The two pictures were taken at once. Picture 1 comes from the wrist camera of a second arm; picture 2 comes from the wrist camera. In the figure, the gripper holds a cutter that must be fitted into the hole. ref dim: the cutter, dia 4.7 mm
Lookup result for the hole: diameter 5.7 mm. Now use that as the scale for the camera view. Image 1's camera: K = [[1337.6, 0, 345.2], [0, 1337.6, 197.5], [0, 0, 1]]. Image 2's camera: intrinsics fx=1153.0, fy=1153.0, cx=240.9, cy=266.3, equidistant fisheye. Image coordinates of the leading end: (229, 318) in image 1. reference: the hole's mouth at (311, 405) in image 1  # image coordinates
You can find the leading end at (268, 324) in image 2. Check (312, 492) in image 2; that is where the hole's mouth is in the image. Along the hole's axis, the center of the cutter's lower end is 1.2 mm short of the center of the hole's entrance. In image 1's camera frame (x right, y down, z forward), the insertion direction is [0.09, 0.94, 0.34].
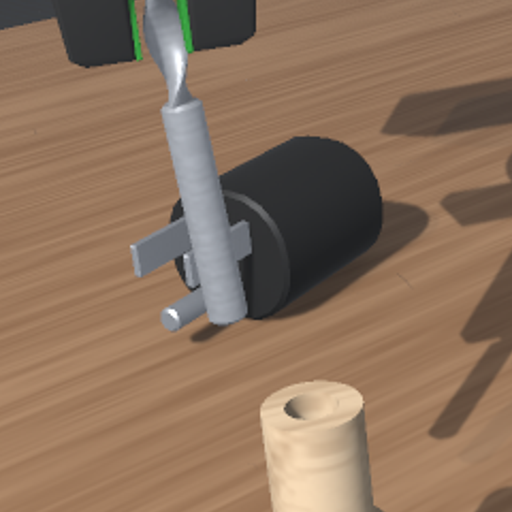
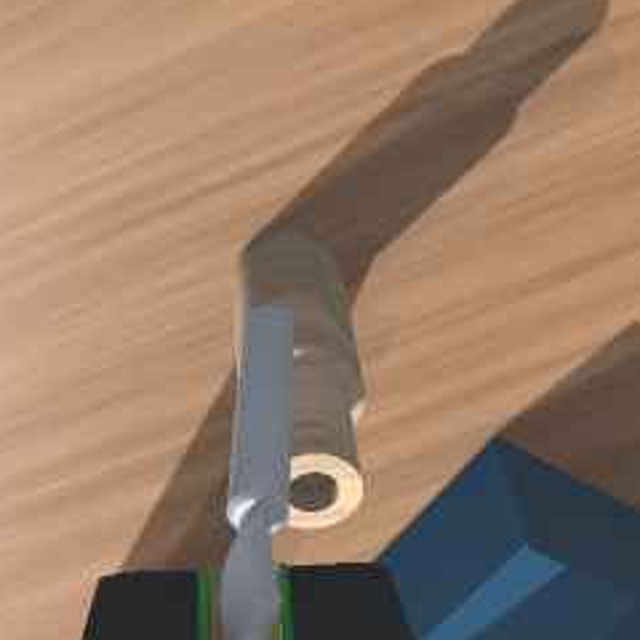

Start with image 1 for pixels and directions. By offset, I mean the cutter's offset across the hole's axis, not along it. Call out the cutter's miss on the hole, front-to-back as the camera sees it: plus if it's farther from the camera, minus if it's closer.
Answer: +22 mm
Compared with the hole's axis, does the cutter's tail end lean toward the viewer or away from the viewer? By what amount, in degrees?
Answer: 1° away
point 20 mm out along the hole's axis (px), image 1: (290, 225)
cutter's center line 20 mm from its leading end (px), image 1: (193, 158)
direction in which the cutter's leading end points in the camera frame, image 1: [0.17, 0.93, 0.33]
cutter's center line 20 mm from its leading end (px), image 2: (260, 460)
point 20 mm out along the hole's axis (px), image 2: (329, 635)
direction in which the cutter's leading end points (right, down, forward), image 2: [0.05, -0.49, 0.87]
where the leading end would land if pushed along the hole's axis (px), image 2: (267, 316)
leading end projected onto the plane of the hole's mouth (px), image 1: (230, 327)
